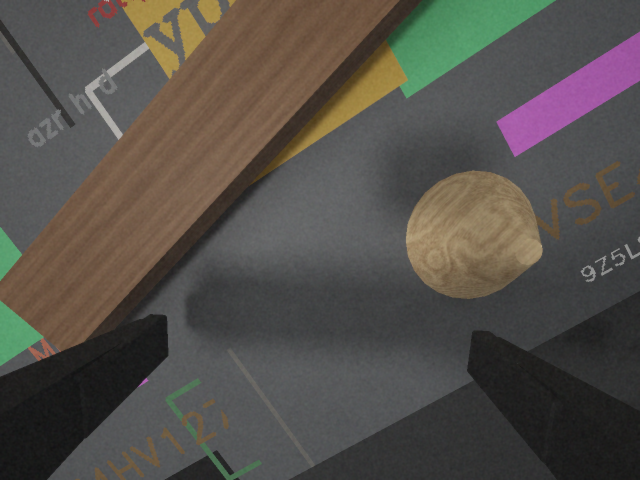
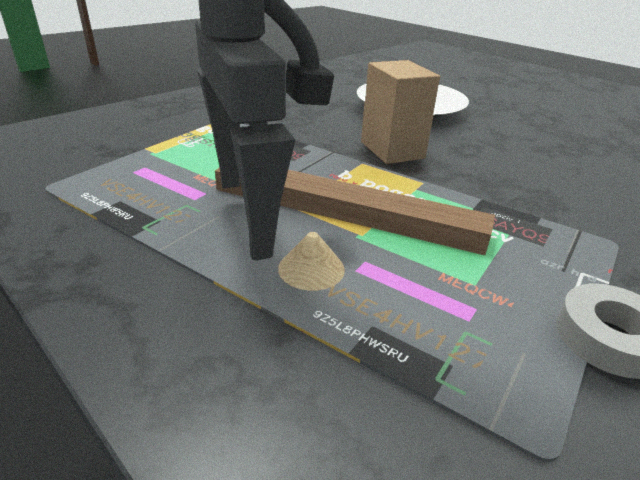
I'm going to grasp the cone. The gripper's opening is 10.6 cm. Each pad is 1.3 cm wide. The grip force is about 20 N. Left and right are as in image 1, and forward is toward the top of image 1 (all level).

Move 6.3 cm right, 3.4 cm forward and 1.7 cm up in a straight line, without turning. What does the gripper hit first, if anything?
Nothing
